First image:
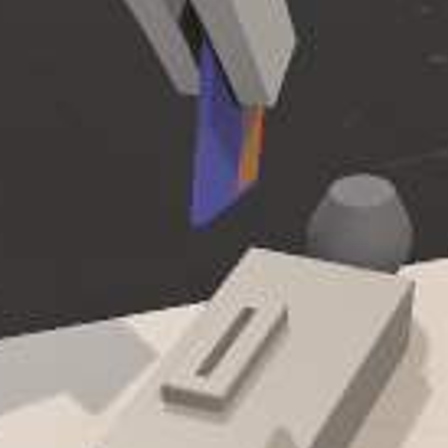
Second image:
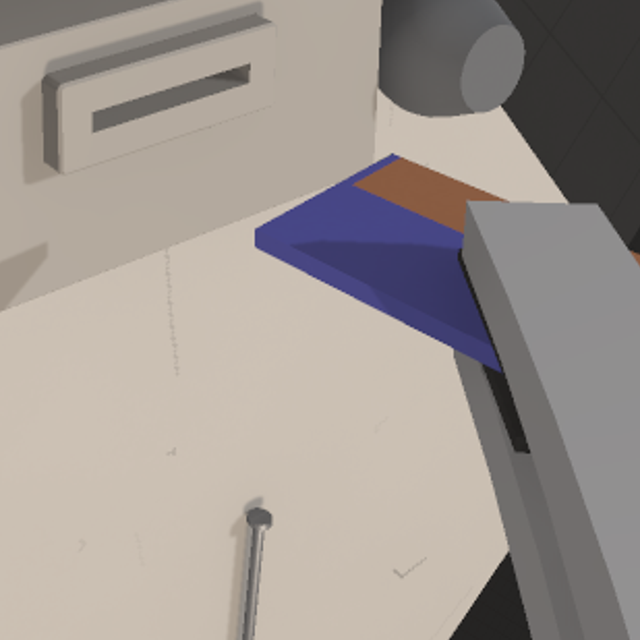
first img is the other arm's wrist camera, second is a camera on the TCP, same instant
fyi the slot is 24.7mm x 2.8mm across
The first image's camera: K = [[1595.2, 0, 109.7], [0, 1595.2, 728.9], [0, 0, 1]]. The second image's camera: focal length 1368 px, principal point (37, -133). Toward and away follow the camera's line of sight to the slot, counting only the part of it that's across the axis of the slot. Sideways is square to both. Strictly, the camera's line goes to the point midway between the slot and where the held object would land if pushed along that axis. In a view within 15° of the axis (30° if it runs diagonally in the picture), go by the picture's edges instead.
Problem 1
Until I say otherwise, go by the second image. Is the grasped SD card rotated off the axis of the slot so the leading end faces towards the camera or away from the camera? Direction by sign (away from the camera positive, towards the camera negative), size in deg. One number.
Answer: -8
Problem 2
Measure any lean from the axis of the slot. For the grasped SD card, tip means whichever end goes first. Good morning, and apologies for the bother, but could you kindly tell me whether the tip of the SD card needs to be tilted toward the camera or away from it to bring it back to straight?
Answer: Away
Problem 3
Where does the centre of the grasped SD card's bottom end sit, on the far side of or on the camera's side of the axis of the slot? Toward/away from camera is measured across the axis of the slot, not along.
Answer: camera's side
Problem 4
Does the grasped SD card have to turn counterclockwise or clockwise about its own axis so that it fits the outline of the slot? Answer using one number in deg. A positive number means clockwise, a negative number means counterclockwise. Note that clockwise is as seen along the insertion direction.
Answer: -1
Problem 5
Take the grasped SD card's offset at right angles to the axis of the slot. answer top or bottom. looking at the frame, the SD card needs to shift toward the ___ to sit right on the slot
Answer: top
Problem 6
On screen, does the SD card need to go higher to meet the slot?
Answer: Yes
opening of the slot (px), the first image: (226, 341)
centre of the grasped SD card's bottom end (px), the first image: (224, 203)
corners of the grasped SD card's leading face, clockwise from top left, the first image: (191, 223), (245, 182), (256, 185), (202, 226)
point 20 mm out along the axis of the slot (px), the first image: (227, 244)
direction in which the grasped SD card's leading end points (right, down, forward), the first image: [-0.03, 0.79, 0.61]
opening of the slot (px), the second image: (173, 97)
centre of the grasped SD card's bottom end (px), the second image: (325, 197)
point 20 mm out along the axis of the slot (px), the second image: (281, 161)
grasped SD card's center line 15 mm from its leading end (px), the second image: (448, 253)
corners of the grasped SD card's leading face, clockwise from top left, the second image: (253, 227), (390, 152), (389, 169), (252, 246)
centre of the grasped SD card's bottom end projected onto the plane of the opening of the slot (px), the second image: (164, 100)
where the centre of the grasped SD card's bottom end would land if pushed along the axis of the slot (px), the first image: (224, 345)
